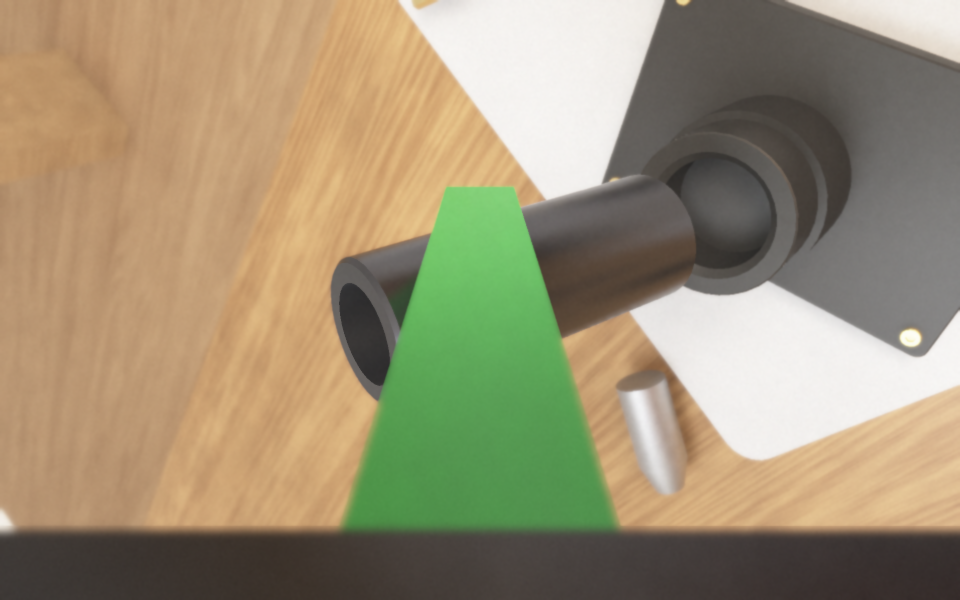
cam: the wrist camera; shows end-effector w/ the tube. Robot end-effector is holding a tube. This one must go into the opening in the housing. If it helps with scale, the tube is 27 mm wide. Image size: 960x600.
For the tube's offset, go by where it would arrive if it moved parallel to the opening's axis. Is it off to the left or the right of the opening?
left
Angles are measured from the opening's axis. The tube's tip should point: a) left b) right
a
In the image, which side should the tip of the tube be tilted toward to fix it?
Left
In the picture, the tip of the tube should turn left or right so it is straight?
left
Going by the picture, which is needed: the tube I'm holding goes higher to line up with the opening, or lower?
lower
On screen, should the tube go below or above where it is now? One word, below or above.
below
